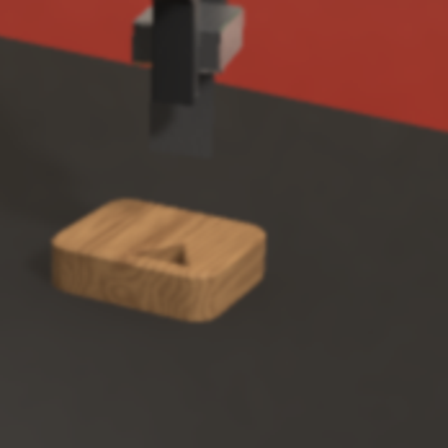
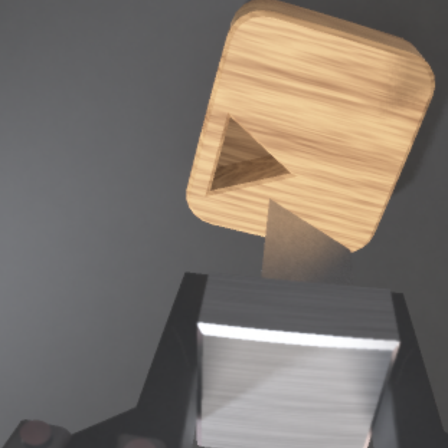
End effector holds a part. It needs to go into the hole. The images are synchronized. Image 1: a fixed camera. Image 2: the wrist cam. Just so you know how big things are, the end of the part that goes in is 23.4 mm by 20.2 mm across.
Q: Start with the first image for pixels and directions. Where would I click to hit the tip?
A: x=185, y=148

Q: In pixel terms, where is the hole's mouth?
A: x=166, y=252

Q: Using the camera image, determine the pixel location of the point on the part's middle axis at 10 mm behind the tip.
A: x=186, y=121

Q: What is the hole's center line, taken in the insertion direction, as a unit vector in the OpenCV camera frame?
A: [-0.06, 0.90, 0.42]

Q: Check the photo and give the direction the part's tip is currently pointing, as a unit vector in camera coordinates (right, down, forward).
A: [-0.04, 0.88, 0.46]

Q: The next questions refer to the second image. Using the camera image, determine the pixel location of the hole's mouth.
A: x=243, y=162

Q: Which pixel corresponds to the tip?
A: x=293, y=244

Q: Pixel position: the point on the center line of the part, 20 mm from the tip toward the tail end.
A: x=292, y=297

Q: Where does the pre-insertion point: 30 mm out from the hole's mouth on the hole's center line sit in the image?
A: x=238, y=218

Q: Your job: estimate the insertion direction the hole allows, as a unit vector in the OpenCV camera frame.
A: [-0.06, -0.44, 0.90]

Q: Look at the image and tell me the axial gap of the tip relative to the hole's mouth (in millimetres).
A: 36.0

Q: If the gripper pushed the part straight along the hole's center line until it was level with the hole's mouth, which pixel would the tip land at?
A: x=289, y=173

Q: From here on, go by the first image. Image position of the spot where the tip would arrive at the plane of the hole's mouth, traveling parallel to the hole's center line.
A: x=181, y=241

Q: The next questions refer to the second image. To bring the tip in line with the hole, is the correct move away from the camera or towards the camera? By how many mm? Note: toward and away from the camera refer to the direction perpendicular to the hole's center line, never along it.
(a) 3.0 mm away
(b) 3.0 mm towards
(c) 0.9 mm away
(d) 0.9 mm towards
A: b

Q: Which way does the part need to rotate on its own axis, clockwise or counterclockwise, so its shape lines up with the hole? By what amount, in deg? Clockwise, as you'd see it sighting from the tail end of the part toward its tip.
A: 10 degrees clockwise

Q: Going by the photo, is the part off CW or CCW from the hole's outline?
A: It's off 10° CCW.

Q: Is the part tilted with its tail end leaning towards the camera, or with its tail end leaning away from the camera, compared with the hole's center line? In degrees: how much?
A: 1 degree towards

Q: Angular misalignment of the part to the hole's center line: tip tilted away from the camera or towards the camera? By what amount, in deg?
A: 1 degree away

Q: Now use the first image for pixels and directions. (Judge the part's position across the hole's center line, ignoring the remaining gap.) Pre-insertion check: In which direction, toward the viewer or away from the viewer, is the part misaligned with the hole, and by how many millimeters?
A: Away from the viewer, 12.4 mm

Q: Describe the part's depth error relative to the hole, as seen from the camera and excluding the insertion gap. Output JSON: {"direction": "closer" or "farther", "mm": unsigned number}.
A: {"direction": "farther", "mm": 12.4}
